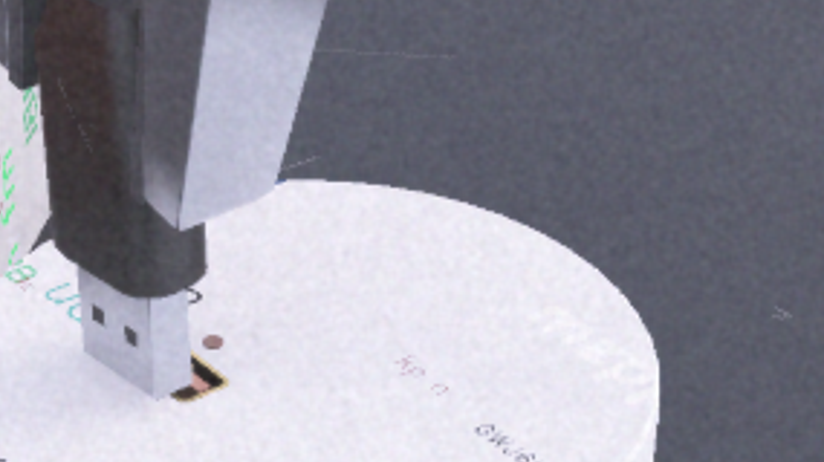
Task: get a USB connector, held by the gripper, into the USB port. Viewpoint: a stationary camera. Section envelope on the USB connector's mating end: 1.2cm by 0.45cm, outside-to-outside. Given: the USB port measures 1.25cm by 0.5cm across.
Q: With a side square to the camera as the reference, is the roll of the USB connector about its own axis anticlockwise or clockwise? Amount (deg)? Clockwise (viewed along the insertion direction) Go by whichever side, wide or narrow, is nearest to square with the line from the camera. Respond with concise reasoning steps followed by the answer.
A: Across its lower end, its midline runs from (118, 376) to (156, 360)
Square to the camera, that would run from (114, 370) to (161, 366)
So it's rolled about 34° anticlockwise
Answer: Anticlockwise, 34°
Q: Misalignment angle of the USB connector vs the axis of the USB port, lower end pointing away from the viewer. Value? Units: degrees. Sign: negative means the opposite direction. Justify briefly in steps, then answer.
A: Lower end at (137, 368)
30 mm back along its center line: (116, 87)
If it were straight, that would be at (128, 94)
The difference has a component of 7.9 px away from the viewer
At about 5.37 px/mm, that's 7.9 / 5.37 = 1.5 mm
Its top leans asin(1.5 / 30) = 3° that way, so its lower end points toward the viewer
Answer: -3
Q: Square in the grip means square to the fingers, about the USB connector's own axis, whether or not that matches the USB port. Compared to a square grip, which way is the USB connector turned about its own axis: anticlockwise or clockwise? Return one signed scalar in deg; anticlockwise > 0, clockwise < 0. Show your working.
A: Across its lower end, its midline runs from (118, 376) to (156, 360)
Square in the fingers, that would run from (118, 376) to (157, 360)
So it's rolled about 2° anticlockwise
Answer: 2
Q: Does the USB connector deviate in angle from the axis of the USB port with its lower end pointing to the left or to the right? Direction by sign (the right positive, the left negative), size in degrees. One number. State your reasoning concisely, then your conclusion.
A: Lower end at (137, 368)
30 mm back along its center line: (116, 87)
If it were straight, that would be at (128, 94)
The difference has a component of 11.8 px to the left
At about 11.12 px/mm, that's 11.8 / 11.12 = 1.1 mm
Its top leans asin(1.1 / 30) = 2° that way, so its lower end points to the right
Answer: 2
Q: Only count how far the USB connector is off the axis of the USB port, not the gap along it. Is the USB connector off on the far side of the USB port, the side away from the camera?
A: No
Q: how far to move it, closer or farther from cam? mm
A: farther, 1.6 mm
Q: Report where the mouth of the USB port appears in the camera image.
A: (168, 362)
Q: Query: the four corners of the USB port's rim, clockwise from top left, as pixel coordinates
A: (110, 341), (153, 324), (227, 383), (183, 401)
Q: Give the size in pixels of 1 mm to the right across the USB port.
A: 10.4
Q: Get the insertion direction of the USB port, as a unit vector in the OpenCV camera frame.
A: [0.07, 0.82, 0.57]
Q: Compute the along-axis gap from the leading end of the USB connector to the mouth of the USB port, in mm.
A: 0.5 mm
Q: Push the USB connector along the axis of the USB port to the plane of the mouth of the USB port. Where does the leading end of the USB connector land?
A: (137, 372)
